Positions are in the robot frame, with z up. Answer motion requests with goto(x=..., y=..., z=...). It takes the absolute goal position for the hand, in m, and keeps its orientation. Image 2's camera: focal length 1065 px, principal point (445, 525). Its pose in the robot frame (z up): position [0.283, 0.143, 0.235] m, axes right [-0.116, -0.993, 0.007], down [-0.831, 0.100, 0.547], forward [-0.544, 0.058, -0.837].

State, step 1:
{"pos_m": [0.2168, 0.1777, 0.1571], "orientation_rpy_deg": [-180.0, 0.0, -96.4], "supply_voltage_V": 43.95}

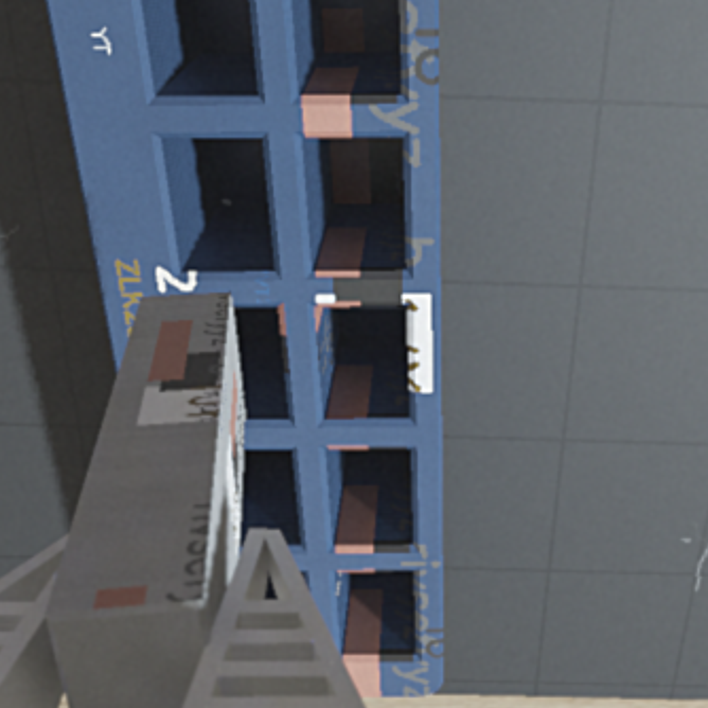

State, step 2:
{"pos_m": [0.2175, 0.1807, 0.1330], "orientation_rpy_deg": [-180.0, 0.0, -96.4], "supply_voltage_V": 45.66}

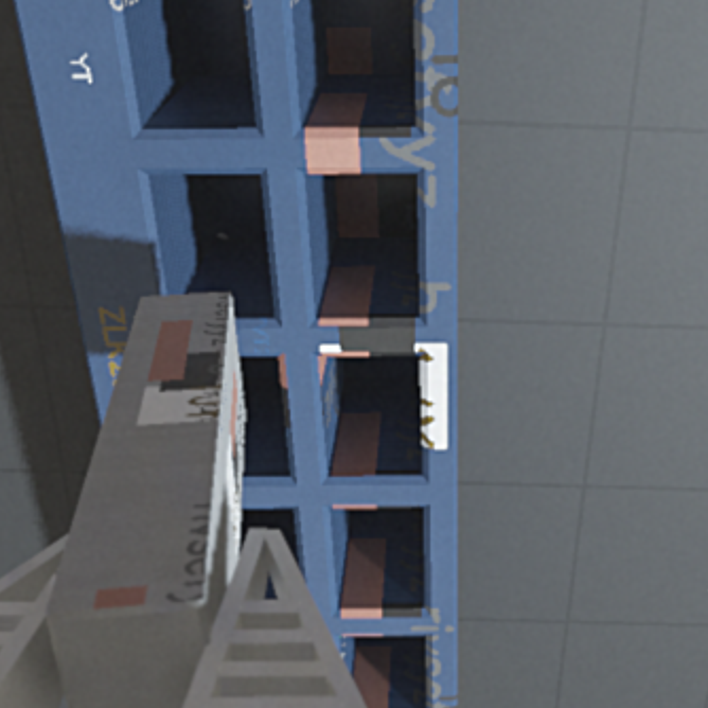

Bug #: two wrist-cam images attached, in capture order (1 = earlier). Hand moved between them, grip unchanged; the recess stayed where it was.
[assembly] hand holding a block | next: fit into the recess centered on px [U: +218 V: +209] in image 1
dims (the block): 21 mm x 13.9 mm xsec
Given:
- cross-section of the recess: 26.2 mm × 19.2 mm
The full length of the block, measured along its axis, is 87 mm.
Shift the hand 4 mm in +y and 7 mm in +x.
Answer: goto(x=0.2245, y=0.1847, z=0.1330)

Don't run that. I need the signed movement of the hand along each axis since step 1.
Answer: [0.0007, 0.0030, -0.0241]
